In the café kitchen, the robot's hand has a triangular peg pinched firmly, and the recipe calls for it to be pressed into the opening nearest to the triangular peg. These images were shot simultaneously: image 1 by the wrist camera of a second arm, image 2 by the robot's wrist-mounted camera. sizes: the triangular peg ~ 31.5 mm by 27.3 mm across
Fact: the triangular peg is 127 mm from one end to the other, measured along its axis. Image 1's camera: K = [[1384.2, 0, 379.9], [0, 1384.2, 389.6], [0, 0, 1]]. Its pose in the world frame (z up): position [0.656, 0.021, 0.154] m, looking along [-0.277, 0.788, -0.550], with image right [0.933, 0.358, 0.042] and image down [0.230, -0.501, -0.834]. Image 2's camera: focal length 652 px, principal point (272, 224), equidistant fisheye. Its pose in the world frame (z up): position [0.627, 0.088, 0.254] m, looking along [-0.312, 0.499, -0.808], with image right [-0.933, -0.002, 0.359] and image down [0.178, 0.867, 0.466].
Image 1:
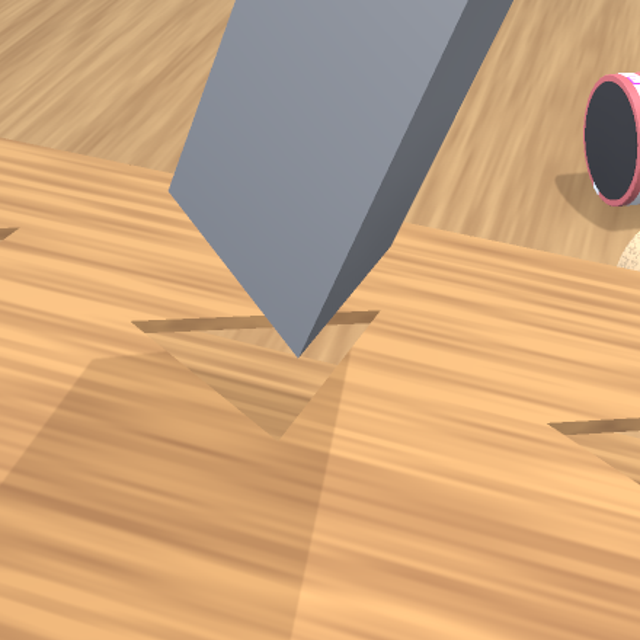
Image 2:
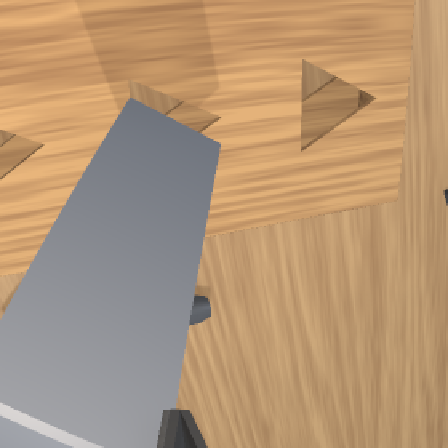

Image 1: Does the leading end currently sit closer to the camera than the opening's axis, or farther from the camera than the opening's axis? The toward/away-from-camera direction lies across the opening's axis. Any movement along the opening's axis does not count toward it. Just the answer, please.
closer
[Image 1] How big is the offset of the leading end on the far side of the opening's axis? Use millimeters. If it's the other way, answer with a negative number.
-1
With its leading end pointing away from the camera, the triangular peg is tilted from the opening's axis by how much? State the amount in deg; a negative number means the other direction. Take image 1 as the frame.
9.7
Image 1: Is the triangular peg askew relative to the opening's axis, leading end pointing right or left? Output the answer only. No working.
left
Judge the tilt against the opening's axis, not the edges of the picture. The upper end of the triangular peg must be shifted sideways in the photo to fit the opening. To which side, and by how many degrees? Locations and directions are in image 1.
Left, 18.8°
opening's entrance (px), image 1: (263, 353)
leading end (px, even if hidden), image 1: (284, 269)
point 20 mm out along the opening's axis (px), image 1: (262, 220)
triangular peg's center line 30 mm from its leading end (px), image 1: (369, 76)
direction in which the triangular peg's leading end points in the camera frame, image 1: [-0.37, 0.69, 0.62]
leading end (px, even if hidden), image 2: (163, 143)
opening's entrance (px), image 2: (163, 125)
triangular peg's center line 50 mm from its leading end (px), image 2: (133, 221)
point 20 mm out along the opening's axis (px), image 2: (177, 147)
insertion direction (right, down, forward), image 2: [-0.36, -0.47, 0.81]
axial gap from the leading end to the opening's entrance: 13 mm
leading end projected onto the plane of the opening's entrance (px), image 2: (154, 128)
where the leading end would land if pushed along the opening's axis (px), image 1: (284, 356)
